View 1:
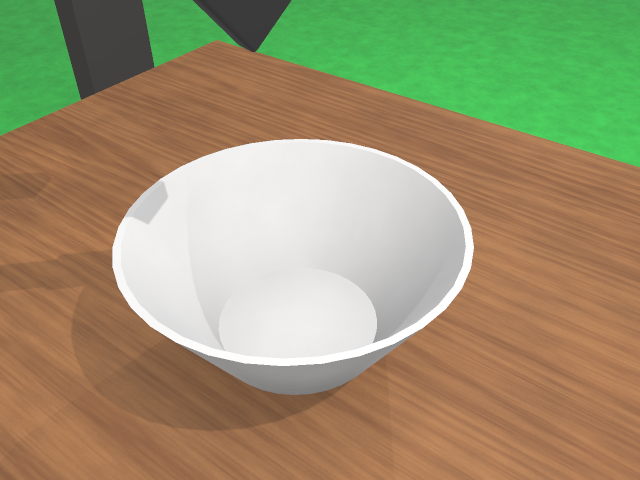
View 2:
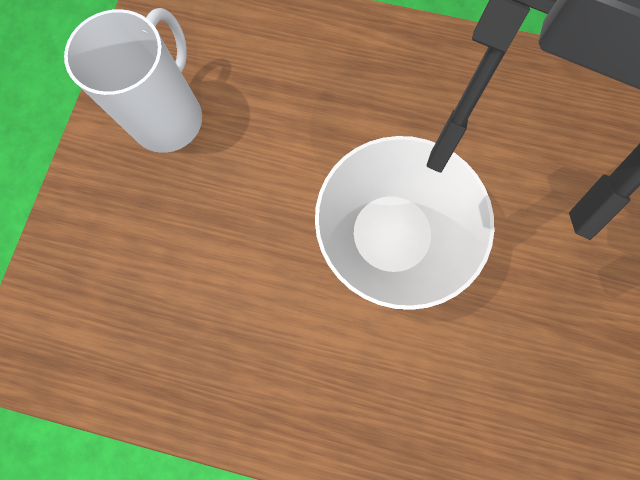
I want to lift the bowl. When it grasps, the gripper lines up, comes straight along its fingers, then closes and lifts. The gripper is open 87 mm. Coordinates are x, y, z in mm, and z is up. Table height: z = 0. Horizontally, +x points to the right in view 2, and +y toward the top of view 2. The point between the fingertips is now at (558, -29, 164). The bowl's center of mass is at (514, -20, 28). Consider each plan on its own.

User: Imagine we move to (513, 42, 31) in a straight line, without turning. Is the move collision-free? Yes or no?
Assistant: No

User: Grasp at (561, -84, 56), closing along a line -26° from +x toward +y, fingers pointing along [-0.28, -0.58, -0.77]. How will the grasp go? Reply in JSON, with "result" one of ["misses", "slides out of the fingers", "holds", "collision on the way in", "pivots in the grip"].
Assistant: {"result": "pivots in the grip"}

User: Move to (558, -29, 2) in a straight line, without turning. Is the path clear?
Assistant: No

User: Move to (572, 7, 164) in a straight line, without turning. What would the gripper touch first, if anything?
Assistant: Nothing

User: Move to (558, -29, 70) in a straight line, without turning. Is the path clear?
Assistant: Yes.

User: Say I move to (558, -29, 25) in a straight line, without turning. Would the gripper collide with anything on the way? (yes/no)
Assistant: no
